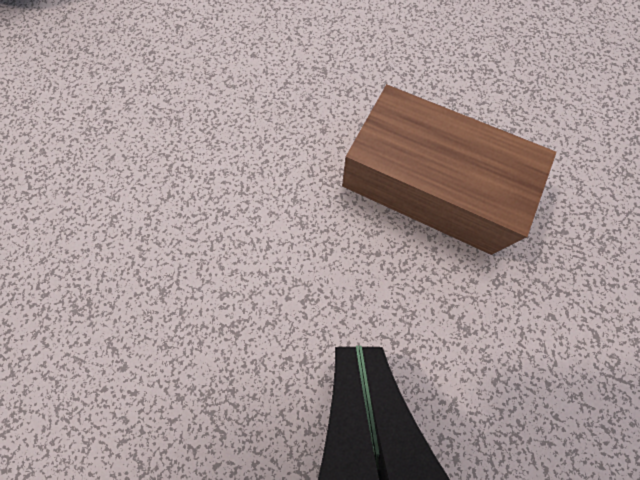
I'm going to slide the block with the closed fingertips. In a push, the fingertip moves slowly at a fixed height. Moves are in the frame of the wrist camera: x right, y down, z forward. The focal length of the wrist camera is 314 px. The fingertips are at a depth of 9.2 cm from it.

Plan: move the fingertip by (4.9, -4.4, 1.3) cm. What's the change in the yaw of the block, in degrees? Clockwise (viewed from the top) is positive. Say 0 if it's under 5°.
-19
